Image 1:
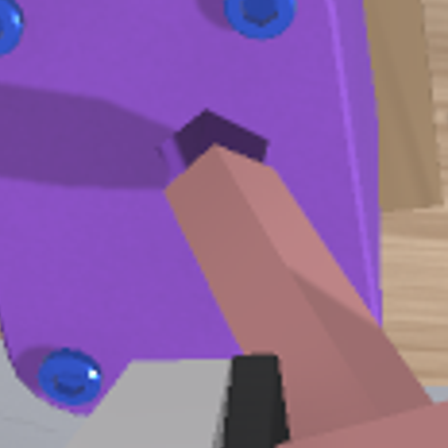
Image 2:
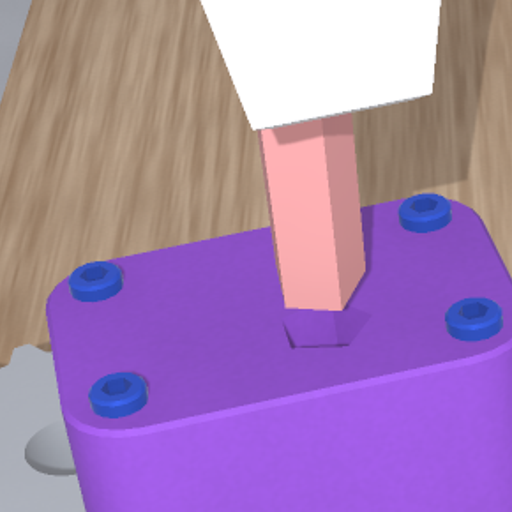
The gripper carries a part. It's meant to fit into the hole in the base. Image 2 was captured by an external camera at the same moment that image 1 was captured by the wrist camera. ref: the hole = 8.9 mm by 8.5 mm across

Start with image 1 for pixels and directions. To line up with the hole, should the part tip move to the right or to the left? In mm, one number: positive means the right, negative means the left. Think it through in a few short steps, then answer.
Tip at (220, 194), hole at (214, 160)
Gap along the axis ≈ 5.6 mm
Pushed straight in, it lands at (226, 159)
Its miss has a component of 11.6 px to the right
Scale that way ≈ 12.81 px/mm
Offset = 11.6 / 12.81 = 0.9 mm
So: -0.9

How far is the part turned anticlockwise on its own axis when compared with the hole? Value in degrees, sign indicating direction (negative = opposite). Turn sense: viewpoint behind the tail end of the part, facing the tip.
-2

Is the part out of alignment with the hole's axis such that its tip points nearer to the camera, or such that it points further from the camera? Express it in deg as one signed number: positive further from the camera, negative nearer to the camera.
6

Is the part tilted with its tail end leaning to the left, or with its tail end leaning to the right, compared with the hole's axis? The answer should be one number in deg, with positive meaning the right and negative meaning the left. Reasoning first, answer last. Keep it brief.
Tip at (220, 194)
30 mm back along its center line: (350, 417)
If it were straight, that would be at (176, 440)
The difference has a component of 167.1 px to the right
At about 17.58 px/mm, that's 167.1 / 17.58 = 9.5 mm
Its tail end leans asin(9.5 / 30) = 18° that way, so its tip points to the left
So: 18

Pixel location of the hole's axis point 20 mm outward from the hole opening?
(187, 298)

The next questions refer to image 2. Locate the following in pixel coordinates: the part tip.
(318, 280)

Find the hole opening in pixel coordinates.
(324, 325)

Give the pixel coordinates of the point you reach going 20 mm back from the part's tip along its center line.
(302, 135)

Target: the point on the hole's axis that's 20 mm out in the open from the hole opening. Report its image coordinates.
(296, 141)

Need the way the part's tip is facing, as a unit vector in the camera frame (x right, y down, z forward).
[0.07, 0.59, 0.80]

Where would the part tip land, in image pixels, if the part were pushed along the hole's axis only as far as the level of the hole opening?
(326, 330)
